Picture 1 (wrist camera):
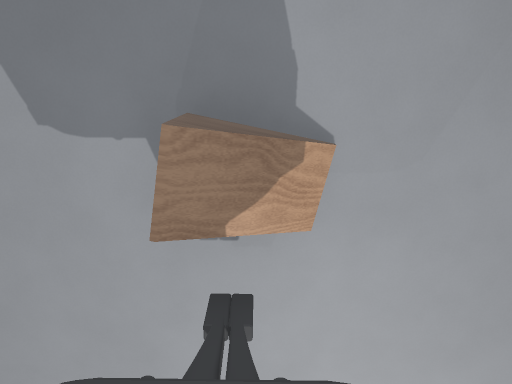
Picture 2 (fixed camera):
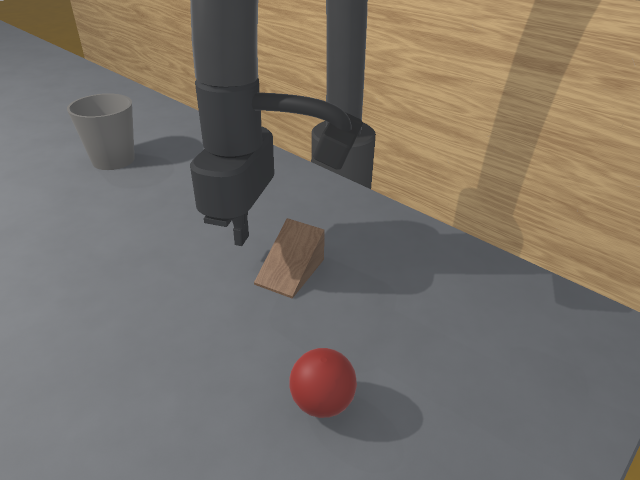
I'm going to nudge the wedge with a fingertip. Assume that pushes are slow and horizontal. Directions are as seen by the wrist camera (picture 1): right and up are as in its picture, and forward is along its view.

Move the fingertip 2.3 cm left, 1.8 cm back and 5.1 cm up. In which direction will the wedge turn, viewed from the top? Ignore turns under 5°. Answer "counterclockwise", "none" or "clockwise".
clockwise
